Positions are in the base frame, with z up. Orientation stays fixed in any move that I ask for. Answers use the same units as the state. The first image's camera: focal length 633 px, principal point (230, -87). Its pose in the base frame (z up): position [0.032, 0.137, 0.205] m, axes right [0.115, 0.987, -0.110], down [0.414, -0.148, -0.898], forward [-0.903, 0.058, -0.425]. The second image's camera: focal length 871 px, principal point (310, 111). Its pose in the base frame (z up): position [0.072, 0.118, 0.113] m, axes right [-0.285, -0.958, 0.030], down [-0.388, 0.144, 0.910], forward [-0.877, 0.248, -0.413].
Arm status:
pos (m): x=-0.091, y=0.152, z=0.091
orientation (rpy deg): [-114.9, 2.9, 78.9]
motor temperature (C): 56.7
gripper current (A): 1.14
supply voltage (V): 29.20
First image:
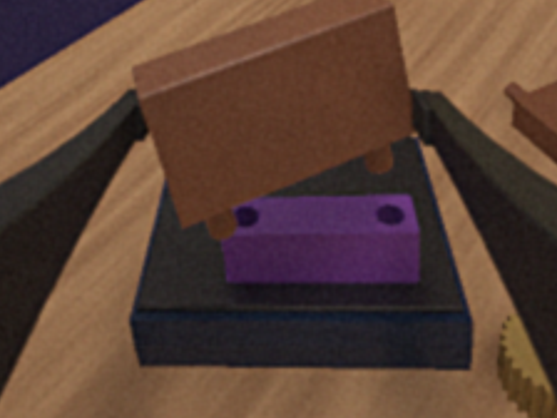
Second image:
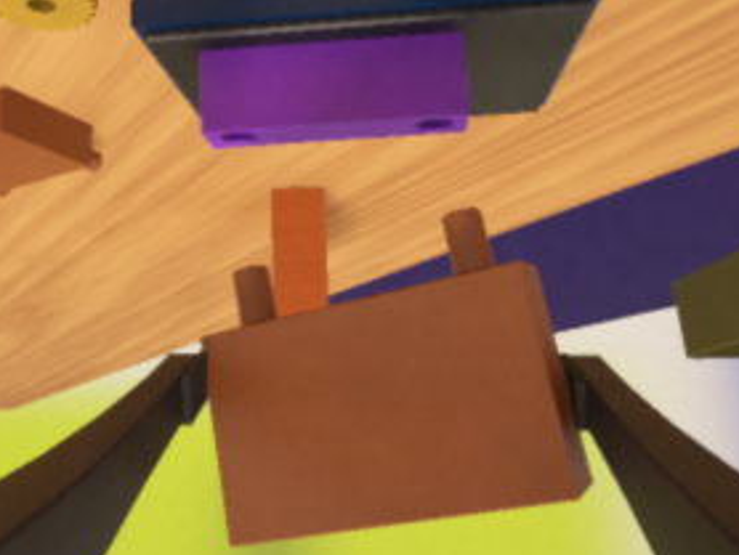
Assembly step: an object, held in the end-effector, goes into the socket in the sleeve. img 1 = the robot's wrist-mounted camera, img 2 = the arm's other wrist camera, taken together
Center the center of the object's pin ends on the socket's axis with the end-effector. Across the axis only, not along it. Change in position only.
x=-0.022, y=0.007, z=-0.003
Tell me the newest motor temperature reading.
56.7 C
